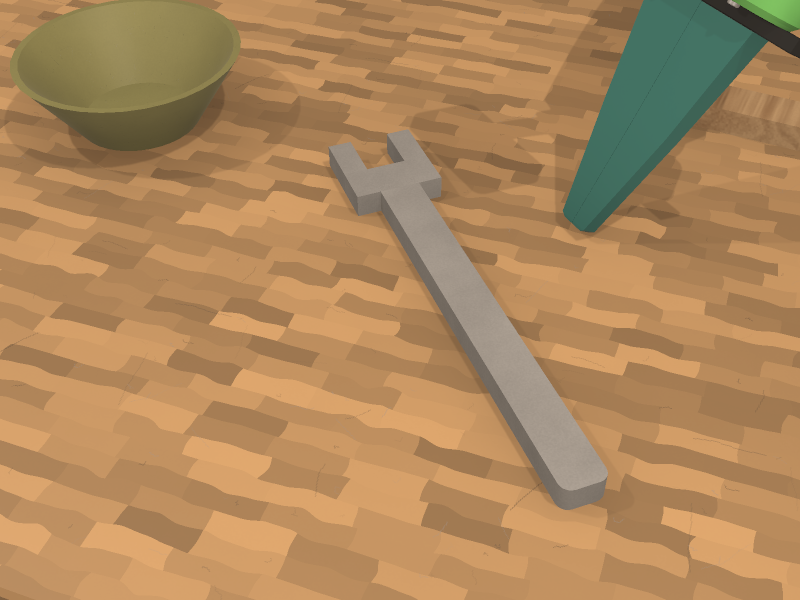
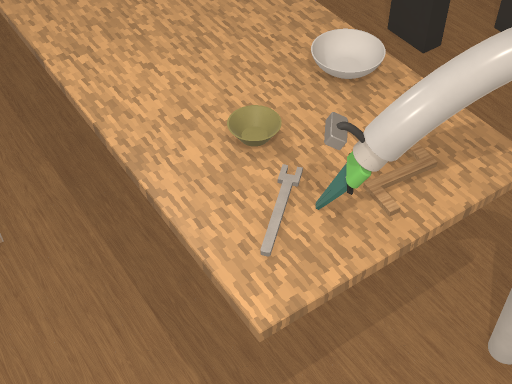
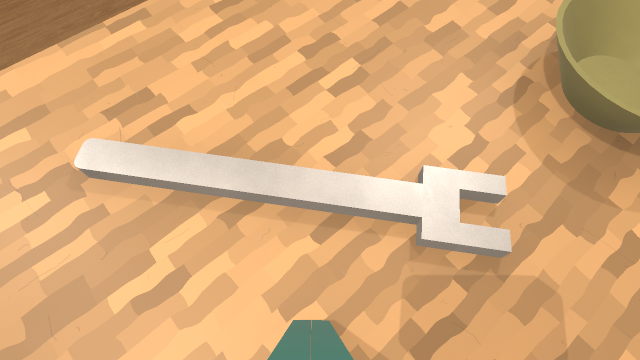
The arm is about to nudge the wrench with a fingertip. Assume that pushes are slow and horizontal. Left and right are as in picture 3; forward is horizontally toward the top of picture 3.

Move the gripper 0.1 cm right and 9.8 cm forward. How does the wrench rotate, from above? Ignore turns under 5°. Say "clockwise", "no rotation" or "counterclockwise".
counterclockwise

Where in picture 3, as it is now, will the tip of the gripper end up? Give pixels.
[315, 137]
